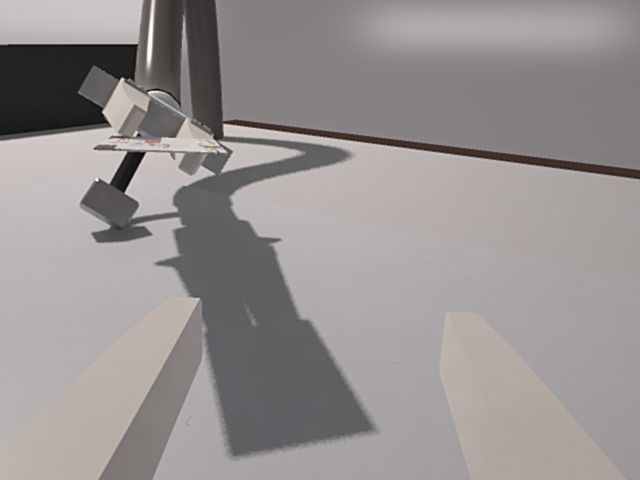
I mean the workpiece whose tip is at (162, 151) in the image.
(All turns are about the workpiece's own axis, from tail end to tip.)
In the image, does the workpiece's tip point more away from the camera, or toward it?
Toward

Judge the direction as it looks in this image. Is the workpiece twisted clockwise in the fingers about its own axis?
No

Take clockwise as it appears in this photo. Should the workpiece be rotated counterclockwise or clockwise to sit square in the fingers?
Clockwise

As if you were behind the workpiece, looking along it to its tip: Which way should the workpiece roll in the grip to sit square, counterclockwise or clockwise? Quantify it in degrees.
Counterclockwise, 30°
